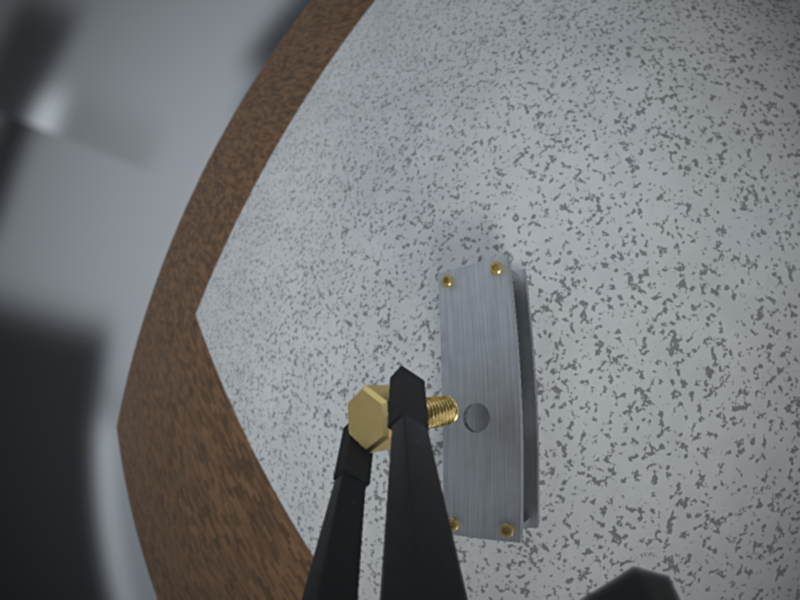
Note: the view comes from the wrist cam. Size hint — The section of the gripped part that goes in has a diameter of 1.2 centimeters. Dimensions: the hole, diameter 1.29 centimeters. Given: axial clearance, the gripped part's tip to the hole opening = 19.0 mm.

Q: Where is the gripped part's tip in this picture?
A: [446, 410]
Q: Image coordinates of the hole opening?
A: [476, 417]
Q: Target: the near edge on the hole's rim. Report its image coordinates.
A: [489, 417]
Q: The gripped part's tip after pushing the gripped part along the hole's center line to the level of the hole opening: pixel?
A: [470, 410]
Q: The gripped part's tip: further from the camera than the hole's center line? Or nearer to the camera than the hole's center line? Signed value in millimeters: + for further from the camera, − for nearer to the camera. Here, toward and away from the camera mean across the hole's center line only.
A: +2.8
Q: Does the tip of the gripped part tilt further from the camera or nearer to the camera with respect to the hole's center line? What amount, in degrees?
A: nearer, 6 degrees
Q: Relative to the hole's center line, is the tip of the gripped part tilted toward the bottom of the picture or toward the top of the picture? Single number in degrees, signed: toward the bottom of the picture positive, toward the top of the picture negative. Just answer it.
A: -4
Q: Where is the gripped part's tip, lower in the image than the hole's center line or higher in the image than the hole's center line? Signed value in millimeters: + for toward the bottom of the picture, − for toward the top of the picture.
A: -3.4
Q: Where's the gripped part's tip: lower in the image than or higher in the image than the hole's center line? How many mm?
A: higher, 3.4 mm
